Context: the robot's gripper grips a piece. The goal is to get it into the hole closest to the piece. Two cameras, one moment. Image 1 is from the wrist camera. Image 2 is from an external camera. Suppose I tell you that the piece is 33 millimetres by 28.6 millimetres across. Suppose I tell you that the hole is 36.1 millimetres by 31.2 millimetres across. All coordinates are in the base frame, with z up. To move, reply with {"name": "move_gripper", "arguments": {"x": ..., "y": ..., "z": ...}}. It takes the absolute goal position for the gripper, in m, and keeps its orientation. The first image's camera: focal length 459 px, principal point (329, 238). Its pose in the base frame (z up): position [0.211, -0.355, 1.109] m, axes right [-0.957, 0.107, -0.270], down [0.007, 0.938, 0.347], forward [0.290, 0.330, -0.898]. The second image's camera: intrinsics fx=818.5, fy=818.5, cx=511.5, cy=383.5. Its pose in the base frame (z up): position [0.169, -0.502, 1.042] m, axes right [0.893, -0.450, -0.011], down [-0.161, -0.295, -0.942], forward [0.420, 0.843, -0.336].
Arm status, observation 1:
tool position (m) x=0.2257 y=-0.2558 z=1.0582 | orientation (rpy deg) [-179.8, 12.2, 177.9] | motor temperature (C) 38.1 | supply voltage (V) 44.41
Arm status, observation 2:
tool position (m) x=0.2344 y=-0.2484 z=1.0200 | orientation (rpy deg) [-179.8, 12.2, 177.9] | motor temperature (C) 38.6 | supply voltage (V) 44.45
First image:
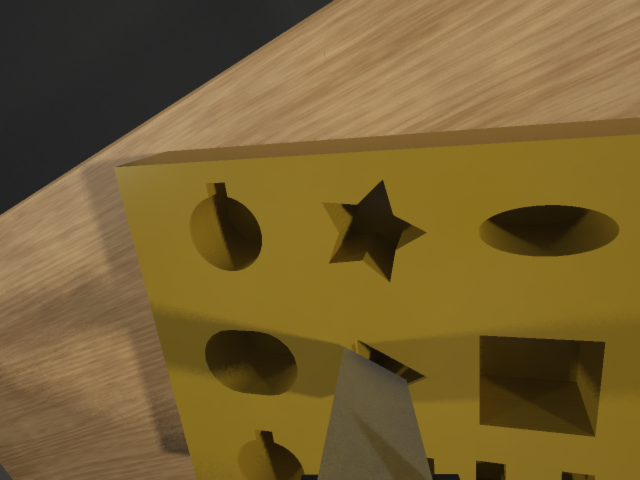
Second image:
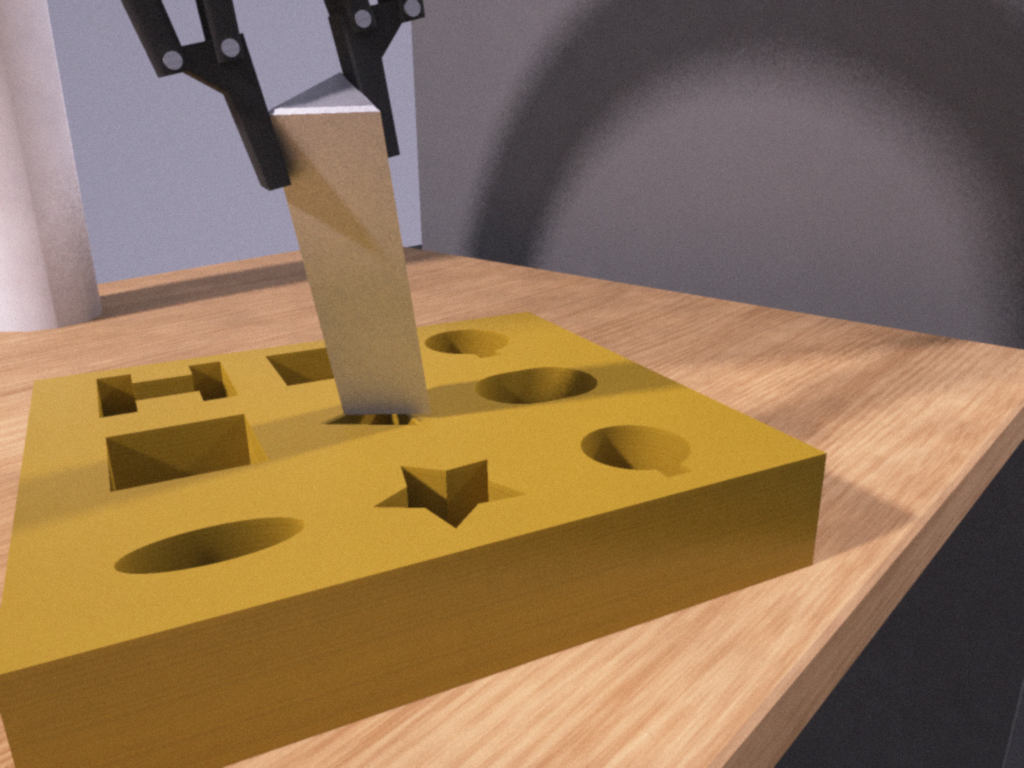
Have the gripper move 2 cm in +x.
{"name": "move_gripper", "arguments": {"x": 0.2544, "y": -0.2484, "z": 1.0200}}
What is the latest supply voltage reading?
44.45 V
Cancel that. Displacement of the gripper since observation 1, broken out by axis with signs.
x=0.0087 y=0.0074 z=-0.0382
